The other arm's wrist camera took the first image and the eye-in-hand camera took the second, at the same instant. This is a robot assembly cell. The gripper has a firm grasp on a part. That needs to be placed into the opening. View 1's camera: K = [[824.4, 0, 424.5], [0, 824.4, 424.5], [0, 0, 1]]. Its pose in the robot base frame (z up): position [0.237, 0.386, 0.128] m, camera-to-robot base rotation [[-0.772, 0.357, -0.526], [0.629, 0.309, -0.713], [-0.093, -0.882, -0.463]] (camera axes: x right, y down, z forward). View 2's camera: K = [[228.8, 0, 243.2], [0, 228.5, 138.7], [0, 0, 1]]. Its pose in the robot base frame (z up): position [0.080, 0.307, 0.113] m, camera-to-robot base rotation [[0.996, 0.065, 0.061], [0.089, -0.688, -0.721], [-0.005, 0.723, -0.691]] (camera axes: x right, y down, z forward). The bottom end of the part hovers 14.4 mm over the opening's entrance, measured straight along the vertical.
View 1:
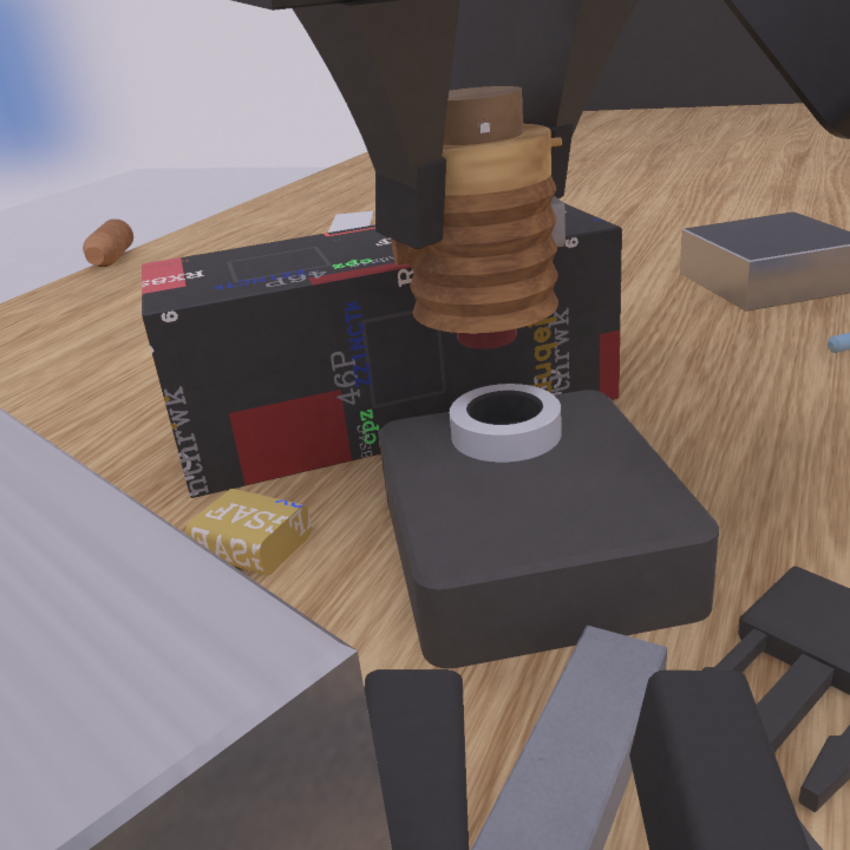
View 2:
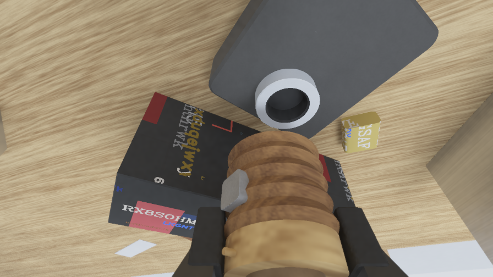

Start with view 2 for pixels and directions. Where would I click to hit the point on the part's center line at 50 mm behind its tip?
[283, 270]
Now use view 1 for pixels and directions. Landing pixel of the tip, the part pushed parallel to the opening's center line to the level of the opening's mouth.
[490, 385]
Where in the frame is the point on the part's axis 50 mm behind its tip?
[475, 145]
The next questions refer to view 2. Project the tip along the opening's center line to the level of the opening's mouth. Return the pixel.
[268, 125]
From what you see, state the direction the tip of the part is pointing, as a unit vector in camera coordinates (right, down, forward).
[0.01, -0.72, 0.69]
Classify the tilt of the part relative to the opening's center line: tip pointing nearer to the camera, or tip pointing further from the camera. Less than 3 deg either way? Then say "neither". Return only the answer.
neither
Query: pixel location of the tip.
[271, 147]
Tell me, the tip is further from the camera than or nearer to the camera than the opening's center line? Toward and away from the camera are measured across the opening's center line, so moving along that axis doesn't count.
further
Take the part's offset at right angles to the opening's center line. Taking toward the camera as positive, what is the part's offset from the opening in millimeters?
-10.0 mm
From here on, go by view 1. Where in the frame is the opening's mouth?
[504, 406]
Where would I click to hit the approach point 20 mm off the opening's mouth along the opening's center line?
[500, 336]
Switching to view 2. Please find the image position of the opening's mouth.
[287, 106]
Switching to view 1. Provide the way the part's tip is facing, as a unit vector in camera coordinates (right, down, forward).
[0.09, 0.88, 0.46]
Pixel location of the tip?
[487, 337]
